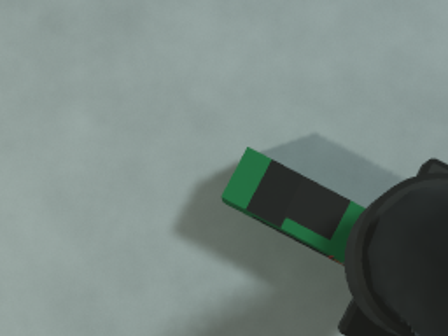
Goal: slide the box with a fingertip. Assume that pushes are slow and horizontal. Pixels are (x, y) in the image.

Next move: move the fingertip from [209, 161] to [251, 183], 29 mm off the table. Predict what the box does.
It slides along with almost no turn.

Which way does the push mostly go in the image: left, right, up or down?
right
